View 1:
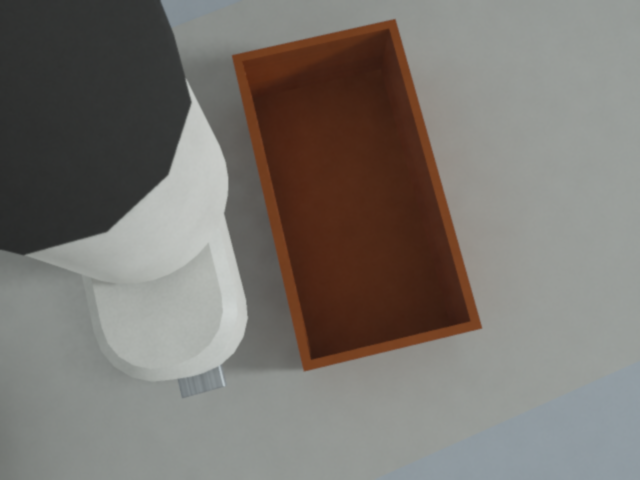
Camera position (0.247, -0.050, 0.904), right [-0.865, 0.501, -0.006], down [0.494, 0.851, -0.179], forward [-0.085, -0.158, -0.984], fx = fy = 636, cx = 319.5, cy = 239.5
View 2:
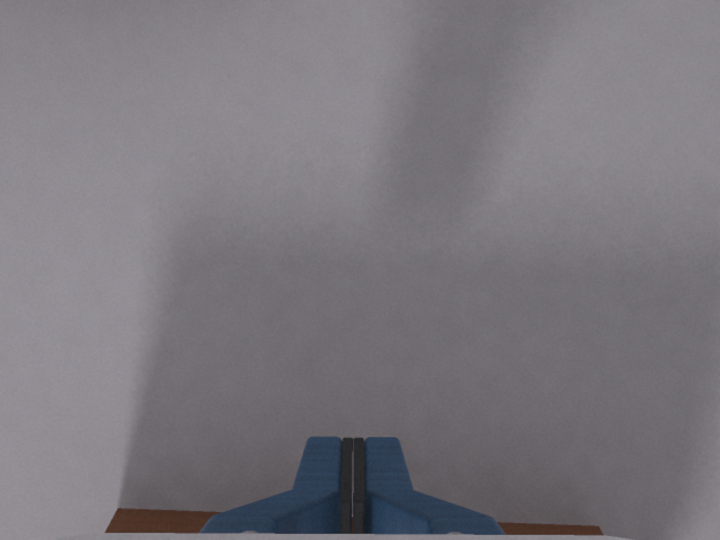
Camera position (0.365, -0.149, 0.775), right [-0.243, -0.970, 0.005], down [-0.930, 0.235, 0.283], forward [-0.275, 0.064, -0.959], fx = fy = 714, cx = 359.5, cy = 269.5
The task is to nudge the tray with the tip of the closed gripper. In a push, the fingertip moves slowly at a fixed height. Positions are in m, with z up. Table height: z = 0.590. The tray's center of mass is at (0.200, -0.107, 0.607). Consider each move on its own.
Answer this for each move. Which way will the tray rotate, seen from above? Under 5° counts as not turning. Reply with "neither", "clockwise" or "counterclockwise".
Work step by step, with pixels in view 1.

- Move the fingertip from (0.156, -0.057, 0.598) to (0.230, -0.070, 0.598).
Center of mass: (349, 201)
Path: (479, 248) to (333, 301)
Looking along the push, its line passes 0.042 m left of the center of mass.
Pushing on the left turns it clockwise.
Answer: clockwise

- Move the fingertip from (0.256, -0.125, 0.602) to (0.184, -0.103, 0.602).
Center of mass: (349, 201)
Path: (230, 231) to (380, 196)
The line of the push goes through the center of mass.
That leaves almost no lever to turn it.
Answer: neither

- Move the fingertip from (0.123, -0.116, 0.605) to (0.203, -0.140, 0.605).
Center of mass: (349, 201)
Path: (473, 111) to (309, 149)
Looking along the push, its line passes 0.031 m right of the center of mass.
Pushing on the right turns it counterclockwise.
Answer: counterclockwise
